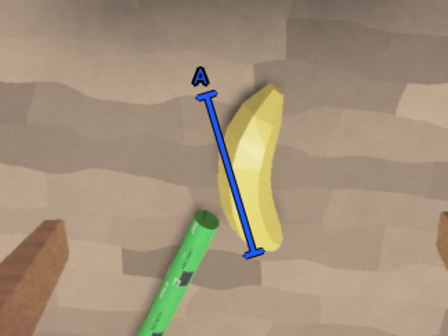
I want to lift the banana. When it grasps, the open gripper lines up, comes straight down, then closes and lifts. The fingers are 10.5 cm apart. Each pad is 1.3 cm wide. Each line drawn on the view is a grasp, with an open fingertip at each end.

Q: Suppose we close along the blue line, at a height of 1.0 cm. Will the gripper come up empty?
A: Yes.
